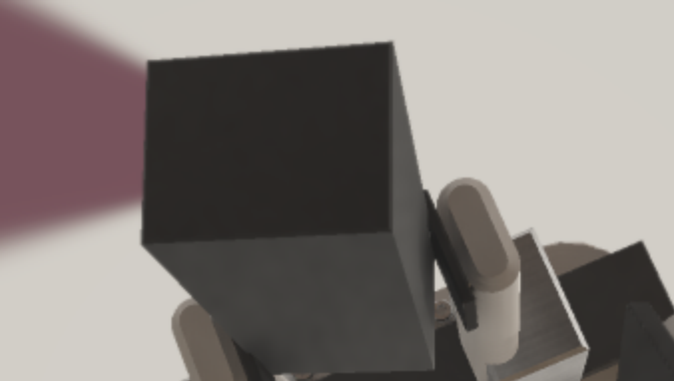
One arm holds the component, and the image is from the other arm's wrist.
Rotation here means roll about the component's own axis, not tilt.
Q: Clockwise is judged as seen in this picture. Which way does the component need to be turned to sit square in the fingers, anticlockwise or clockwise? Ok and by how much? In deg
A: anticlockwise, 22°
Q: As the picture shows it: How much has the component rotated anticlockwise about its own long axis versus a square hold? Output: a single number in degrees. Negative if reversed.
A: -22
